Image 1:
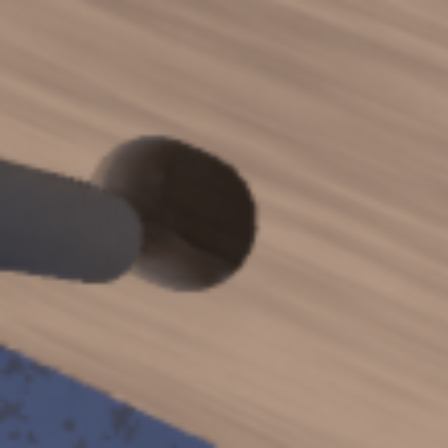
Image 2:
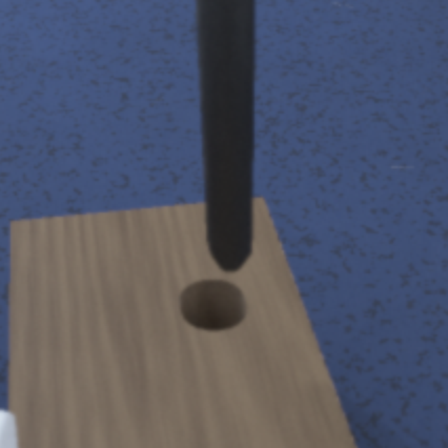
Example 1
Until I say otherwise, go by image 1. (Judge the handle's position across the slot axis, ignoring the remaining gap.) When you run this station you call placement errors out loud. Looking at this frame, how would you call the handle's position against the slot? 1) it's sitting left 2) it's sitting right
1
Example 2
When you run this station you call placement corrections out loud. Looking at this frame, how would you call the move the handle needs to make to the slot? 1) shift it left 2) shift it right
2
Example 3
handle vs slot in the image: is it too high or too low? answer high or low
low
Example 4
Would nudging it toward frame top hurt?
No
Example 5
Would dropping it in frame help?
No
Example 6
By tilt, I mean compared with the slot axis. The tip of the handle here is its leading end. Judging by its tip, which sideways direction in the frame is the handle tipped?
Right
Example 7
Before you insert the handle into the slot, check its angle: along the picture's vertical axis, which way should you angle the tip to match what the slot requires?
Up
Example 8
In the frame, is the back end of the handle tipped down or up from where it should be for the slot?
up
